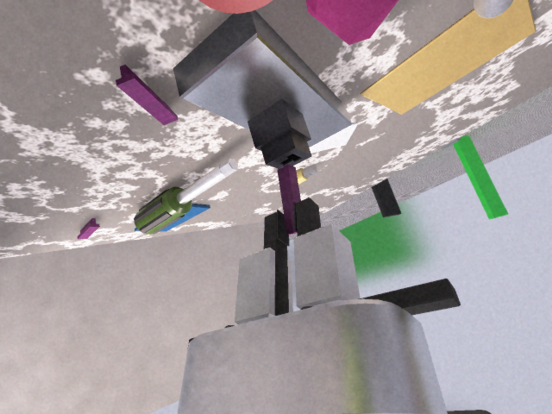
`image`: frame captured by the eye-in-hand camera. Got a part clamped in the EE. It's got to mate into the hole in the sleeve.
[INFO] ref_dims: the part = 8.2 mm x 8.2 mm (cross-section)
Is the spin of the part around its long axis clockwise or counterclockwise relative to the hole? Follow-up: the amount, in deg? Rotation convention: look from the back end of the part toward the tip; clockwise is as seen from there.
Hard to tell from this view: probably between 20.0 deg clockwise and 10.0 deg counterclockwise. A closer look or another angle would help.
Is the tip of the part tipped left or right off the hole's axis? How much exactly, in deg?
8.1 deg right
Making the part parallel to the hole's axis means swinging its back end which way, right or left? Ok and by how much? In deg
8.1 deg right
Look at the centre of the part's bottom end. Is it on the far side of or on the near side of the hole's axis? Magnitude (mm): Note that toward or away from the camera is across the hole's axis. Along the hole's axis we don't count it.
2.8 mm to the far side
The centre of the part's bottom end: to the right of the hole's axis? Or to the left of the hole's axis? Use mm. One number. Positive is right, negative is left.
-3.3
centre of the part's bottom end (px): (285,167)
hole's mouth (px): (289,160)
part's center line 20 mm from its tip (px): (290,205)
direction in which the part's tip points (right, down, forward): [-0.14, -0.97, 0.18]
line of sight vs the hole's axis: 67.6 deg
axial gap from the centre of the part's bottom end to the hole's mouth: 2.1 mm
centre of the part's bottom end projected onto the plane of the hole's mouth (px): (283,164)
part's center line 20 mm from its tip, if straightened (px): (296,203)
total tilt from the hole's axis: 8.8 deg
